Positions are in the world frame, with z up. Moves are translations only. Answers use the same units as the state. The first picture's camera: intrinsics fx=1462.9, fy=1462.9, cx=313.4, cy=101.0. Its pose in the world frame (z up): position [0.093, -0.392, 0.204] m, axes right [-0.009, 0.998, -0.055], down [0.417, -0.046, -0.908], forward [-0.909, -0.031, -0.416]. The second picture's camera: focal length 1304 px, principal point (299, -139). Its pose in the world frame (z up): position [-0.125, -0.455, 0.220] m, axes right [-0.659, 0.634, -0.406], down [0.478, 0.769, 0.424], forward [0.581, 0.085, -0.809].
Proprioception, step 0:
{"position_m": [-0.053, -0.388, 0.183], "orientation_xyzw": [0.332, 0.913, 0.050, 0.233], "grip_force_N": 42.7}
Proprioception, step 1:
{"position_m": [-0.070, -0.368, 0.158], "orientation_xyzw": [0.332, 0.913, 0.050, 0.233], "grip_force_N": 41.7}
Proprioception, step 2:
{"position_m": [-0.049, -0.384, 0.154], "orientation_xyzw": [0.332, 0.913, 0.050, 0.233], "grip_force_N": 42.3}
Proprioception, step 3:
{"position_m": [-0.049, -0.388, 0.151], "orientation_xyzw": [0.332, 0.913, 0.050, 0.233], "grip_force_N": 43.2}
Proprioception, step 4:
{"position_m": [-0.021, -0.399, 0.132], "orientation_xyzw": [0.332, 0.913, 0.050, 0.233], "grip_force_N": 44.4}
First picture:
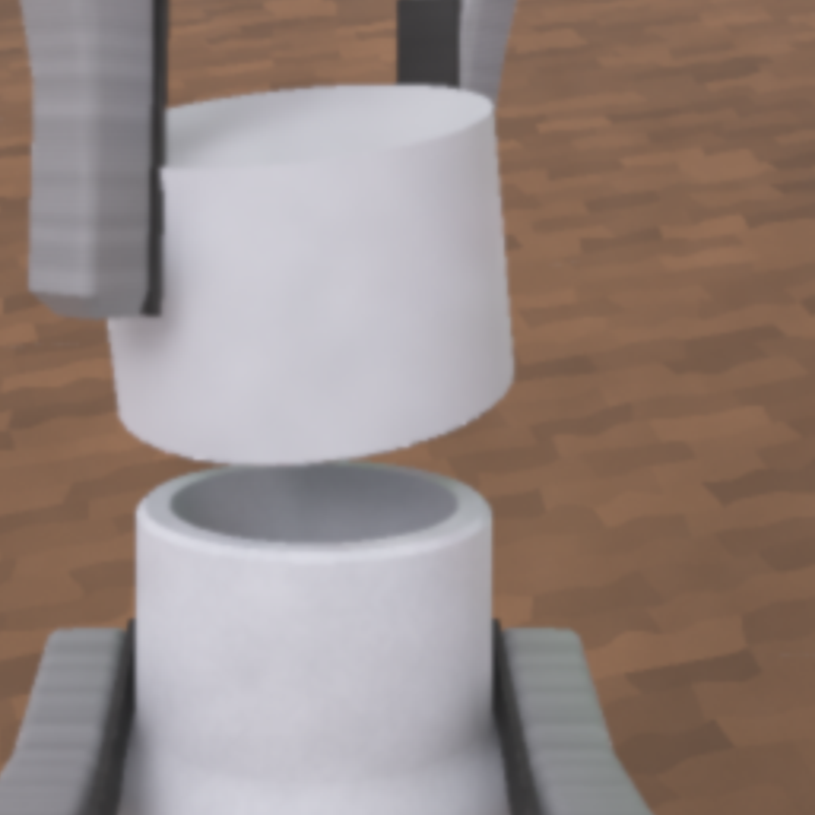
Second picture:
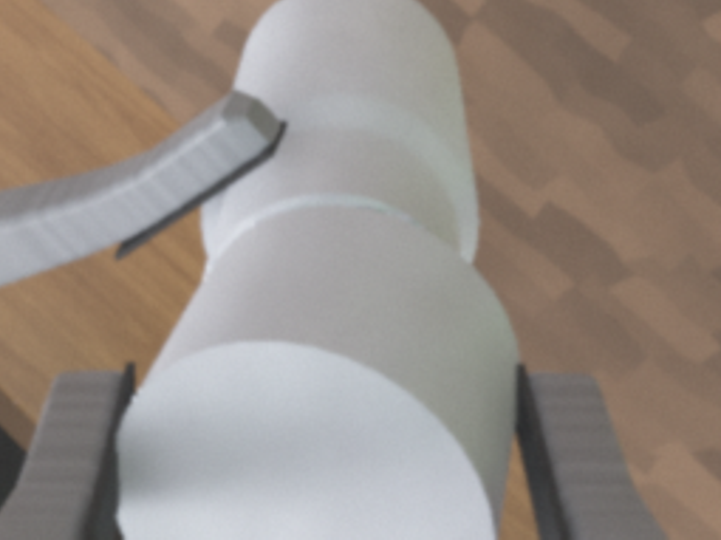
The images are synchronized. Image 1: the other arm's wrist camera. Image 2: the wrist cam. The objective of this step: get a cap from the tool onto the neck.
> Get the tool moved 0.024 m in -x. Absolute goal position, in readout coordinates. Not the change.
[-0.045, -0.399, 0.132]

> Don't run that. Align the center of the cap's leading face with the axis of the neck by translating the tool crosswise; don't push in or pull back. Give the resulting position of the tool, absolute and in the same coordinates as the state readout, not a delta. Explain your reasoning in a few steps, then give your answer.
Now at [-0.021, -0.399, 0.132]
Move by [0.003, 0.000, 0.001]
x: -0.021 + 0.003 = -0.018
y: -0.399 + 0.000 = -0.399
z: 0.132 + 0.001 = 0.133
=> [-0.018, -0.399, 0.133]
